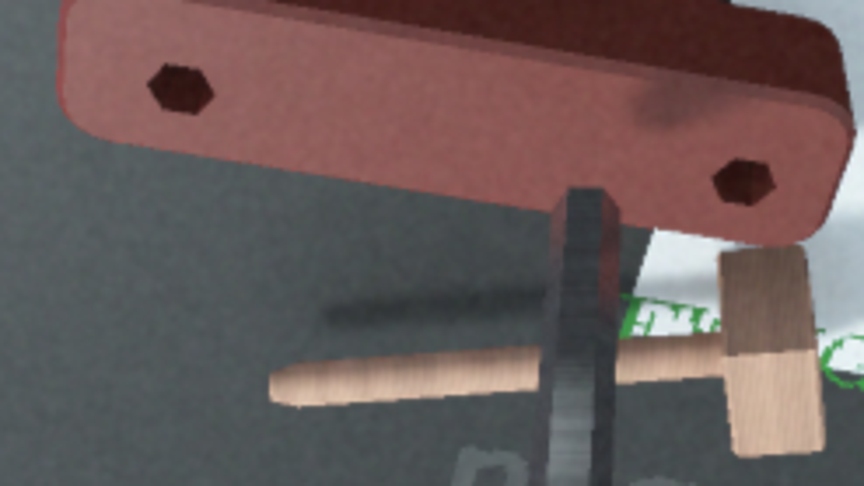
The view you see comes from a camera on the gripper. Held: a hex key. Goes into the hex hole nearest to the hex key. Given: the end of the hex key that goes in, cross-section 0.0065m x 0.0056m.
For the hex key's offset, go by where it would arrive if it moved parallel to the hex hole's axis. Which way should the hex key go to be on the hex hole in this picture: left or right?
right
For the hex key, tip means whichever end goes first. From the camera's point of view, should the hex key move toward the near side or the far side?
Toward the far side.
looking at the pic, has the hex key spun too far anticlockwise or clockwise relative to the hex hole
anticlockwise
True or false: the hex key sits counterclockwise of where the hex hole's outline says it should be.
True.
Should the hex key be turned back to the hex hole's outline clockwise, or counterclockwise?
clockwise
